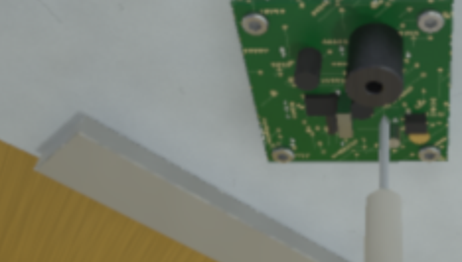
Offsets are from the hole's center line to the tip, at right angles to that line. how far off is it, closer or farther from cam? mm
closer, 4.3 mm
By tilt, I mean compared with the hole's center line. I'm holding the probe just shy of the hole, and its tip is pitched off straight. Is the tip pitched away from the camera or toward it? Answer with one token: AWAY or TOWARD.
AWAY
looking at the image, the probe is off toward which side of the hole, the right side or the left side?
the right side
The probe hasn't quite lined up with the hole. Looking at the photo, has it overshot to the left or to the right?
It has overshot to the right.
